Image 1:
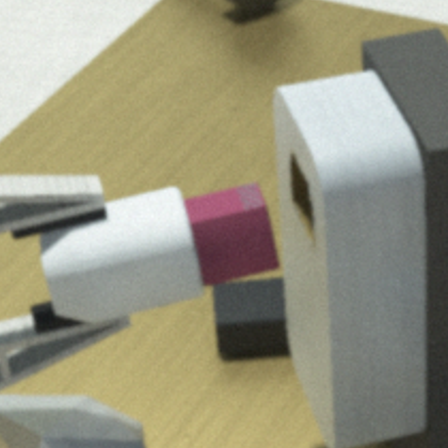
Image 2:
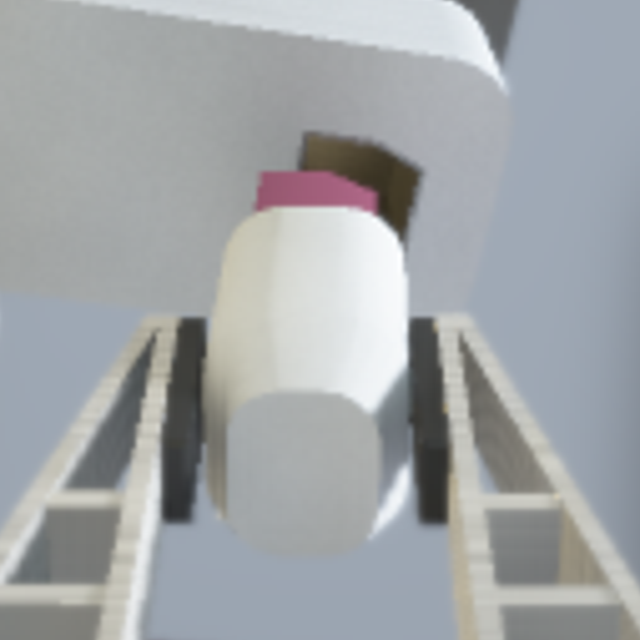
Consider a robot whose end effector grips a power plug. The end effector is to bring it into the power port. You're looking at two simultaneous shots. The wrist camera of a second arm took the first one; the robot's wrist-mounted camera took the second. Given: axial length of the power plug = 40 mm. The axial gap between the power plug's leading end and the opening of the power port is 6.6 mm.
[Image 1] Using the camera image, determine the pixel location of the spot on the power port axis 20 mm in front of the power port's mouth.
(192, 216)
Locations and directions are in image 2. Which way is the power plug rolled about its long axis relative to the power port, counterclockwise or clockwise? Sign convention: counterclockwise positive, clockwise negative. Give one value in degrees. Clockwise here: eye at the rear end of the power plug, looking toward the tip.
+11
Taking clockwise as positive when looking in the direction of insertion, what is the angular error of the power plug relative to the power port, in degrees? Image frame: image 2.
-11°
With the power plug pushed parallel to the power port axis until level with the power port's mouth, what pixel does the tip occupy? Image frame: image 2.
(314, 205)
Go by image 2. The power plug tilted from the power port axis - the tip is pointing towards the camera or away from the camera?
Away
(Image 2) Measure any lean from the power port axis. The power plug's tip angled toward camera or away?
away
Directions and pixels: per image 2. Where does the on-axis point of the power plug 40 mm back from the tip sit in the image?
(303, 474)
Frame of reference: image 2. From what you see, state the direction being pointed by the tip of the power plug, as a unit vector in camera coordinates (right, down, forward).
[0.02, -0.30, 0.95]
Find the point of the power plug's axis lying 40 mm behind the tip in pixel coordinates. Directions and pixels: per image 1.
(48, 274)
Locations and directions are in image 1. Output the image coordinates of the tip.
(267, 222)
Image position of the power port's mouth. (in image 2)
(352, 208)
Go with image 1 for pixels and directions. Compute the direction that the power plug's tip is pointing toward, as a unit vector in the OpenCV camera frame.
[0.97, -0.23, 0.09]
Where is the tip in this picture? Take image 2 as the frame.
(318, 237)
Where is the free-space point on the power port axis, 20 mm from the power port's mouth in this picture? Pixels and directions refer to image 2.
(368, 313)
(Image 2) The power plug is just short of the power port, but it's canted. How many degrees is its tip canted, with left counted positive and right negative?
-4°
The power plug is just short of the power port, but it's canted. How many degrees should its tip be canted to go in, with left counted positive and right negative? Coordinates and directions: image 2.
+4°
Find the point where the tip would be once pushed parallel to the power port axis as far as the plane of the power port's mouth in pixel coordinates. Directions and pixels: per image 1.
(303, 215)
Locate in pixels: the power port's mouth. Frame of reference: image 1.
(301, 195)
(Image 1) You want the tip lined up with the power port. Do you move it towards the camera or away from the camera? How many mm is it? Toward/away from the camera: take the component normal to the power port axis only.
Towards, 2 mm
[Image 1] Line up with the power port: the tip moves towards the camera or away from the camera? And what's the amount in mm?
Towards, 2 mm
